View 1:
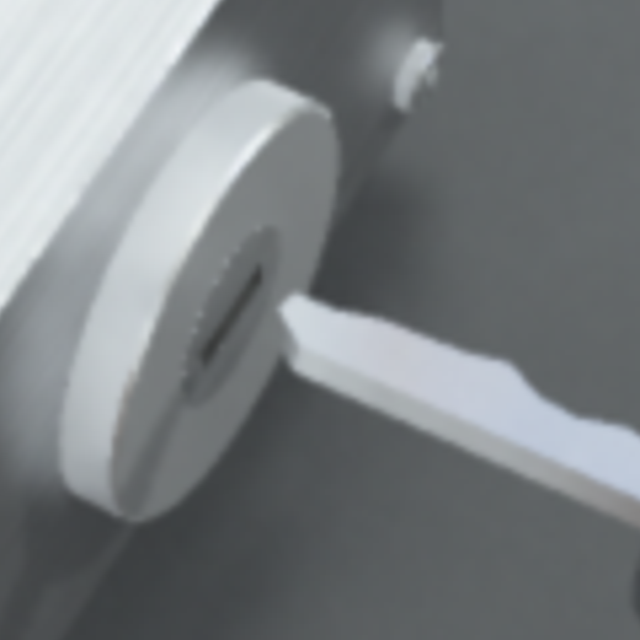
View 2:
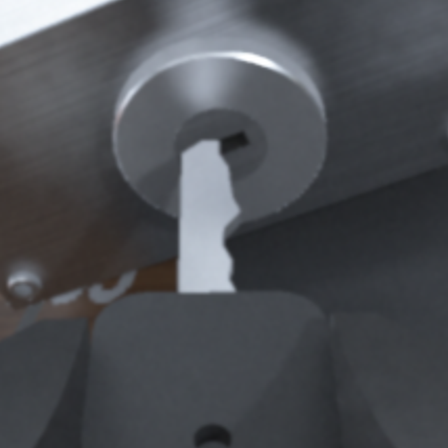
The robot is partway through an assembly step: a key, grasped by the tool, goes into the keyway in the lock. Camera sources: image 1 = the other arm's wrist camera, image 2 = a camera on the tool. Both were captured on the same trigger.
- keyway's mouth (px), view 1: (231, 316)
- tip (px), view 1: (284, 314)
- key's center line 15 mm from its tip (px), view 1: (479, 401)
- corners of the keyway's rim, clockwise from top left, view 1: (260, 260), (261, 282), (201, 372), (200, 351)
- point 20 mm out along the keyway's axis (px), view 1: (486, 437)
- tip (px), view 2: (210, 147)
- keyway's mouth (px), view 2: (221, 146)
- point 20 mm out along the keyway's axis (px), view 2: (223, 240)
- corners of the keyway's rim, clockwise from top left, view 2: (191, 149), (243, 130), (251, 144), (199, 163)
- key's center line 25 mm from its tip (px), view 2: (211, 269)
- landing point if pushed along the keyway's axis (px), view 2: (210, 128)
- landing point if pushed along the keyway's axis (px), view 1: (229, 288)

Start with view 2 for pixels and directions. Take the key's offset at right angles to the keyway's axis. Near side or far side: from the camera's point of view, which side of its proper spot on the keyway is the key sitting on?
Near side

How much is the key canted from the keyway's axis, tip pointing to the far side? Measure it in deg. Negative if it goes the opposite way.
1

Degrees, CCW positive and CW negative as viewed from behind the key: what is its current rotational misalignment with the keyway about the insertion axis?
-24°

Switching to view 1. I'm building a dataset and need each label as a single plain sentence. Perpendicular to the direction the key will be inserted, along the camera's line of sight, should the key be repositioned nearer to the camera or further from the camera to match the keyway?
It should be repositioned further from the camera.

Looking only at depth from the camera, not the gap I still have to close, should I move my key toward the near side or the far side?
Toward the far side.

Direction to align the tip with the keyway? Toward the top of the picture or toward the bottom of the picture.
down

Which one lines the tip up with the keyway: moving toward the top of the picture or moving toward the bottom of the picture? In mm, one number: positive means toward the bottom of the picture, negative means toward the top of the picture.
1.7
